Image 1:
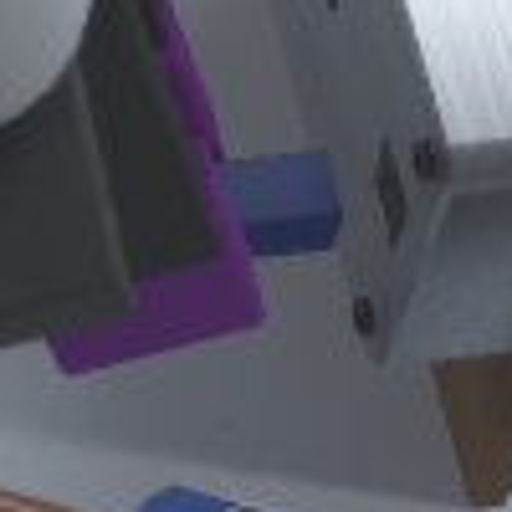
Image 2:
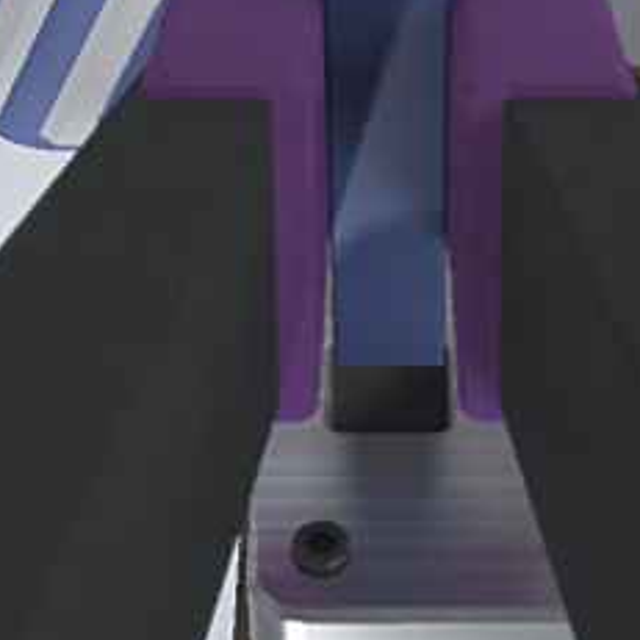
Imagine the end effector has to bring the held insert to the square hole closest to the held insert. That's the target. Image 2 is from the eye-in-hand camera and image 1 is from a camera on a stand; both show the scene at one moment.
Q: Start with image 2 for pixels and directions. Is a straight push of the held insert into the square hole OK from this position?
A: Yes. It's lined up and straight, so slide it straight in.
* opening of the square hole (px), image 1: (388, 193)
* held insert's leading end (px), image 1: (329, 199)
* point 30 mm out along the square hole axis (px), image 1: (126, 223)
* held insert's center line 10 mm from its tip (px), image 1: (241, 209)
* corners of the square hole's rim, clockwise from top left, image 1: (386, 134), (408, 210), (391, 253), (370, 177)
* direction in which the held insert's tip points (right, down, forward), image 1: [0.99, -0.09, 0.14]
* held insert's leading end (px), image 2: (388, 324)
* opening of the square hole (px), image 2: (388, 381)
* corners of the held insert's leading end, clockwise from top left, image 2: (334, 284), (442, 283), (445, 365), (332, 366)
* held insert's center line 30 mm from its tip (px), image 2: (387, 24)
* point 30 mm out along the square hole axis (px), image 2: (387, 98)
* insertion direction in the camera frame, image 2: [0.01, 0.78, 0.62]
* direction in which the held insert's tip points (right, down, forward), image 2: [0.01, 0.78, 0.62]
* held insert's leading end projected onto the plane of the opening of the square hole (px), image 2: (389, 383)
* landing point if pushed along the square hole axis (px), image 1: (389, 192)

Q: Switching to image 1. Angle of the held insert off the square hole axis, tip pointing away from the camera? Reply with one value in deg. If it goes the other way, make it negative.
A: 0
